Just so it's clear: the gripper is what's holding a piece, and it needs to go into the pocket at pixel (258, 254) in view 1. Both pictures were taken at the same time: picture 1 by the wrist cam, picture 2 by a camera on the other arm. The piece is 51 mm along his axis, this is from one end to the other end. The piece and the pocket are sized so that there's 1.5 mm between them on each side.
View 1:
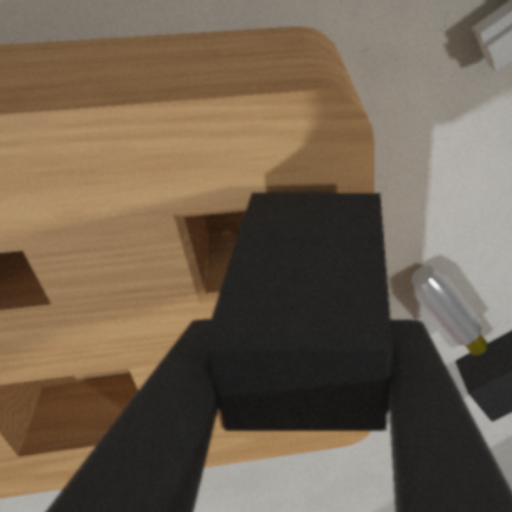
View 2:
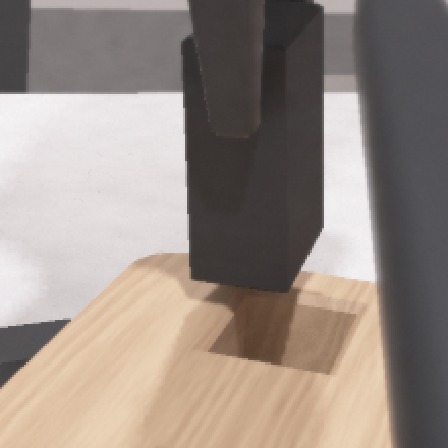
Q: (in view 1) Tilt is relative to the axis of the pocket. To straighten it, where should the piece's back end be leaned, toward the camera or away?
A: It should be leaned away from the camera.
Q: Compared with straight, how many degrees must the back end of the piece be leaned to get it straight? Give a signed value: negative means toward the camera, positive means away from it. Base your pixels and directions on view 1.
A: +3°
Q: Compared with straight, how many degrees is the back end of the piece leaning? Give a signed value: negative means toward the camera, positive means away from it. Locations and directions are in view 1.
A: -3°
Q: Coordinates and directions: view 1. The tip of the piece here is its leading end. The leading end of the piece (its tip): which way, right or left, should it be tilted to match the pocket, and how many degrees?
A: Left, 9°
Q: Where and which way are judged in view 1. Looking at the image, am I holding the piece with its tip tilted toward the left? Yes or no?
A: No
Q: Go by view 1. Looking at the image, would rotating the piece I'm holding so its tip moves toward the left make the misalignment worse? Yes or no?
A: No
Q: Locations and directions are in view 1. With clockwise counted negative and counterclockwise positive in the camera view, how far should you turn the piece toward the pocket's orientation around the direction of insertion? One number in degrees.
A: +2°
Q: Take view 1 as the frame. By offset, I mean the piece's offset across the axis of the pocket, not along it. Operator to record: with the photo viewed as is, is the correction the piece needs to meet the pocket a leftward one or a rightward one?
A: Leftward
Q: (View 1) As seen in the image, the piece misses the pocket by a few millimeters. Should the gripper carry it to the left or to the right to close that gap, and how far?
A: To the left, 14.8 mm
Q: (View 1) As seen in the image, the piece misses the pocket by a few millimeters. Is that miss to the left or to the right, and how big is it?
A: To the right, 14.8 mm
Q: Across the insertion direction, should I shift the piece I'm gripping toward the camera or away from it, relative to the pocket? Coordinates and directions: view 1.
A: I should shift it away from the camera.
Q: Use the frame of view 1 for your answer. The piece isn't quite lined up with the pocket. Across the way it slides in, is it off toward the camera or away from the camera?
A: toward
